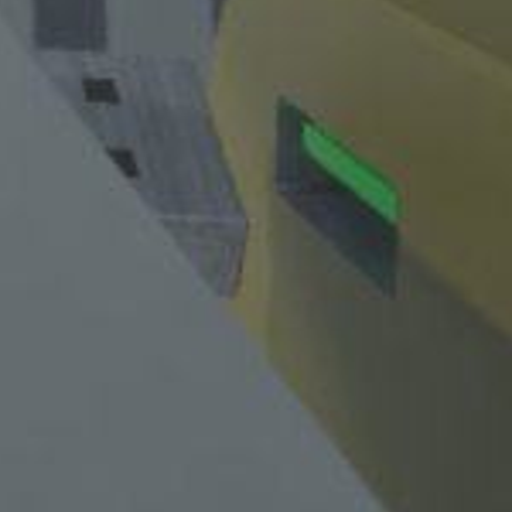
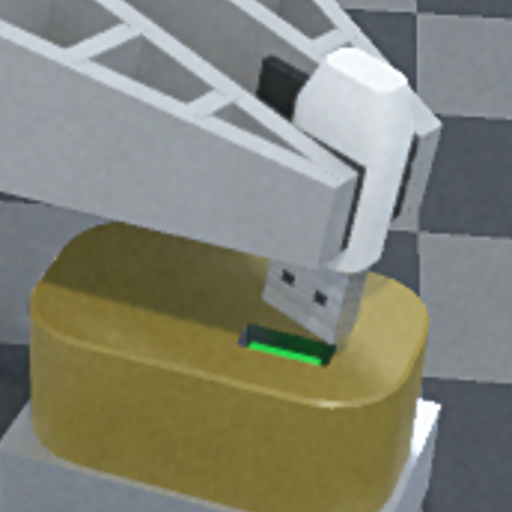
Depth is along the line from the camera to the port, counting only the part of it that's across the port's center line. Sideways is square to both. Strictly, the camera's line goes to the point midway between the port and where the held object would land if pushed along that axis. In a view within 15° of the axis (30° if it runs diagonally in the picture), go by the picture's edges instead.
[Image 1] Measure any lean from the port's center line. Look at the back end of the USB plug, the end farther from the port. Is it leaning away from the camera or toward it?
Away
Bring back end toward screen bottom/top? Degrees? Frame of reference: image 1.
Toward screen bottom, 2°
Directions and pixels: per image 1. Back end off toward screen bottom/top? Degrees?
Toward screen top, 2°
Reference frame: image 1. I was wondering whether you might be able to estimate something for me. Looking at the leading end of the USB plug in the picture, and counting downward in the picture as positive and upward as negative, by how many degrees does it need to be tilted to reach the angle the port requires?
-2°
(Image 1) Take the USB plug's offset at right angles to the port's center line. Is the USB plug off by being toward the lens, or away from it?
Away from the lens, 2.1 mm.
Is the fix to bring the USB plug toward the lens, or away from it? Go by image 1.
Toward the lens, 2.1 mm.
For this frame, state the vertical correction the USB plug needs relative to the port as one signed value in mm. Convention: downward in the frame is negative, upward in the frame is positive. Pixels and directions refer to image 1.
-0.7 mm
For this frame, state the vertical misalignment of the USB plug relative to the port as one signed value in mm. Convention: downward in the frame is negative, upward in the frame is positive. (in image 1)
+0.7 mm
